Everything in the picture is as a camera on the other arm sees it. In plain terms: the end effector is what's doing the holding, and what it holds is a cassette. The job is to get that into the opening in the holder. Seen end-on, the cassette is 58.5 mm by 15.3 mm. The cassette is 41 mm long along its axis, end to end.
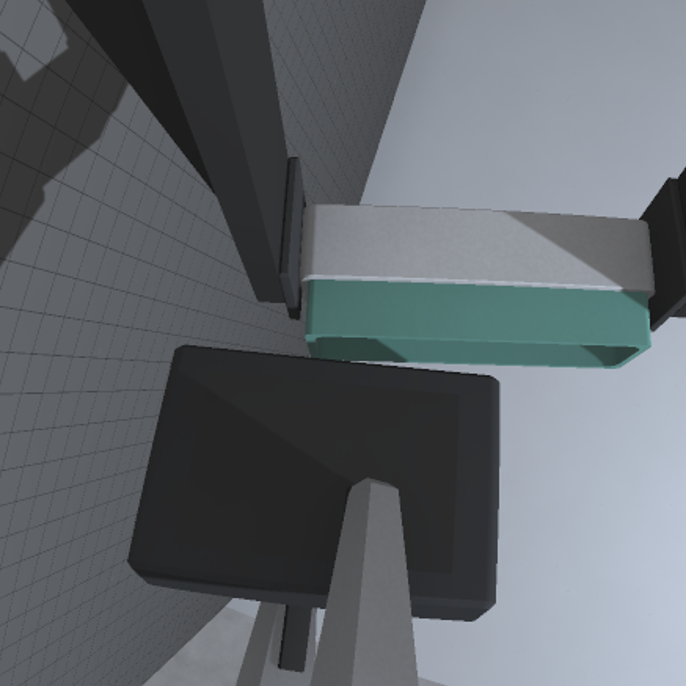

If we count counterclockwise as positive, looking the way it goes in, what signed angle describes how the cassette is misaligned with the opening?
-1.7°
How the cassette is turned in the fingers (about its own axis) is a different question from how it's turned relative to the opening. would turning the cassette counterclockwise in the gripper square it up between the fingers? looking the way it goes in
no
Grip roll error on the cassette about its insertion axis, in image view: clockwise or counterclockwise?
counterclockwise
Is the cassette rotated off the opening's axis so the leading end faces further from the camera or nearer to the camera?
Further
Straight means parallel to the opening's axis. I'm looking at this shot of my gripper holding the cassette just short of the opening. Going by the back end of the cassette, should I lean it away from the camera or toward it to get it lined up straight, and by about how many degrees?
Away from the camera, 16.5°
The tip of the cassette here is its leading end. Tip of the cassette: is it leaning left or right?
Right.
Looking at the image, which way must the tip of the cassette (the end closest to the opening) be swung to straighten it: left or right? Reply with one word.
left
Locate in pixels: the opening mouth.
(477, 352)
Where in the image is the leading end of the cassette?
(336, 377)
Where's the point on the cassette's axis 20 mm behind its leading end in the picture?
(323, 480)
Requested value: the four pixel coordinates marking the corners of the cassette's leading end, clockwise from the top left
(180, 344), (495, 375), (481, 407), (191, 378)
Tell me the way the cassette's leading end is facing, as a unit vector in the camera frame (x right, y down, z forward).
[0.11, -0.86, 0.50]
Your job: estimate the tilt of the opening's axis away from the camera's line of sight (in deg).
76.2
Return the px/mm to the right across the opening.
5.3
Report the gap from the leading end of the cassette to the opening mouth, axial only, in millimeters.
5.3
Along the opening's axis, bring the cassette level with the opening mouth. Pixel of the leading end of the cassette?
(337, 349)
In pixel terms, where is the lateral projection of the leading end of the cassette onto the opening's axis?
(477, 381)
